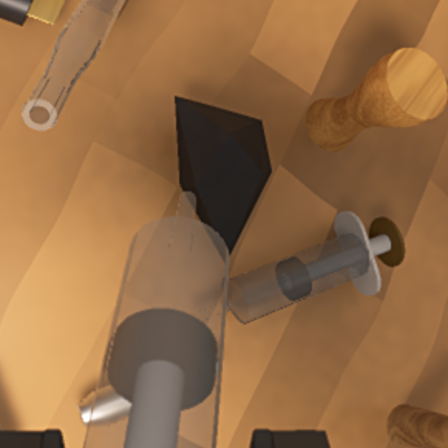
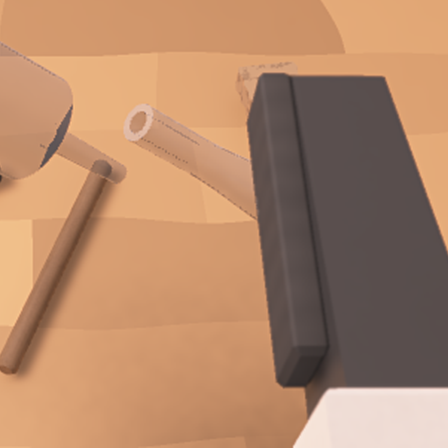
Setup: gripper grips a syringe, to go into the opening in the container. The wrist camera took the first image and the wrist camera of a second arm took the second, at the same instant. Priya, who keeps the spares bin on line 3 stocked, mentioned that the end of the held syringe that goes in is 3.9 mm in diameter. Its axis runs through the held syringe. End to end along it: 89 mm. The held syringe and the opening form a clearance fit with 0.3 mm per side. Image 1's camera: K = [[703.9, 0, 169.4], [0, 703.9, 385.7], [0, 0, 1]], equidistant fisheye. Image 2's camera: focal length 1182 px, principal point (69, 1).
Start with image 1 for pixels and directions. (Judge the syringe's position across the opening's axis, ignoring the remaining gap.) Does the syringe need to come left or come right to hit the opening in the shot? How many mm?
Left, 33.9 mm

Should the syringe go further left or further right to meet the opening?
left

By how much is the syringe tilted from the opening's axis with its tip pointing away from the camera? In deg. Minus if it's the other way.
0

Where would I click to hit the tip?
(187, 198)

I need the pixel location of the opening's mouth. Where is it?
(39, 115)

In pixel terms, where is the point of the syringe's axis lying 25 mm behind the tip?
(175, 282)

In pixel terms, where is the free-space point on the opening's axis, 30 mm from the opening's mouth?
(0, 189)

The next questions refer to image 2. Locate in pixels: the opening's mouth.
(138, 122)

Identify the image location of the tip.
(119, 174)

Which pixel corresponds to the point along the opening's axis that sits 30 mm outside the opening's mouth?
(23, 56)

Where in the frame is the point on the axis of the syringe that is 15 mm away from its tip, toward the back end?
(51, 136)

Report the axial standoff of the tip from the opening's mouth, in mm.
23.7

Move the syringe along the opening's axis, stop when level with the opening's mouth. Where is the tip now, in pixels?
(217, 226)

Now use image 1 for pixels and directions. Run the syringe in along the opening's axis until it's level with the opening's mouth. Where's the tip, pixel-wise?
(195, 138)

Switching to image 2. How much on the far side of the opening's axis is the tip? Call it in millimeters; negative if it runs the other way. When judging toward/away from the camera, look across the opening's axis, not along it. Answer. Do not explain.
-33.1
